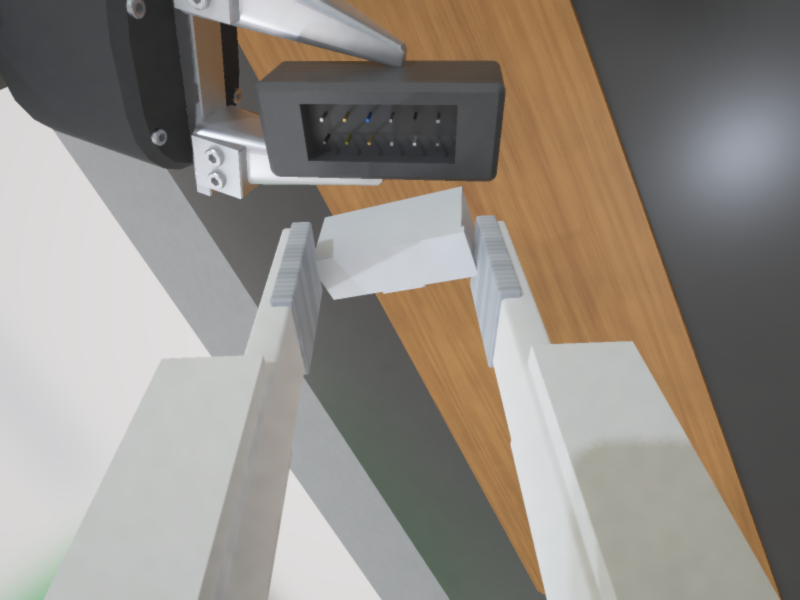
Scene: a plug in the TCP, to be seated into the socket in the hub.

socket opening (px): [378, 134]
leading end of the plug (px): [399, 222]
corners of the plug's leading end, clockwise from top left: [325, 216], [461, 185], [474, 227], [346, 253]
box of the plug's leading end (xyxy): [325, 185, 474, 253]
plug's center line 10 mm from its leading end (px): [395, 247]
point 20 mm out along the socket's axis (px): [366, 167]
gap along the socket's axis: 0.005 m
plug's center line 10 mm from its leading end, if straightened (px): [395, 241]
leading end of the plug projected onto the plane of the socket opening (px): [401, 213]

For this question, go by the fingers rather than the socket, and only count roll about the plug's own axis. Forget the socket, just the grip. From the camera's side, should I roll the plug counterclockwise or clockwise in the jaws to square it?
clockwise

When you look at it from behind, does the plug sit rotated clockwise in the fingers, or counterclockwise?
counterclockwise

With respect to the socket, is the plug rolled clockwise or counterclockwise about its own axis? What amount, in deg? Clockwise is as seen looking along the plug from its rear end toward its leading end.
17 degrees counterclockwise

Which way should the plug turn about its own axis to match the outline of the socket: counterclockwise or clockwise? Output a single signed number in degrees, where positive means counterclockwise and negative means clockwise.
-17

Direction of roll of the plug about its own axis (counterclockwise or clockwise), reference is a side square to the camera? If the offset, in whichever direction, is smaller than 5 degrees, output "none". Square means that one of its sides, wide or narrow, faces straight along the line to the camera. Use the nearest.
counterclockwise

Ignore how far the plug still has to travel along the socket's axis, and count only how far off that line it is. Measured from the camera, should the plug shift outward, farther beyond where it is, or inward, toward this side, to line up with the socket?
Inward

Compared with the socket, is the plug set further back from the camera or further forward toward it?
Further back

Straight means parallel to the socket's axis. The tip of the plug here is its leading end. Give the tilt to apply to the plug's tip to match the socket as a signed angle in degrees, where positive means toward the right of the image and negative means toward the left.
+3°

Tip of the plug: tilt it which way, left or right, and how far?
3° to the right

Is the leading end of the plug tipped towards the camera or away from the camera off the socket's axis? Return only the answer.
towards

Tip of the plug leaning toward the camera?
Yes
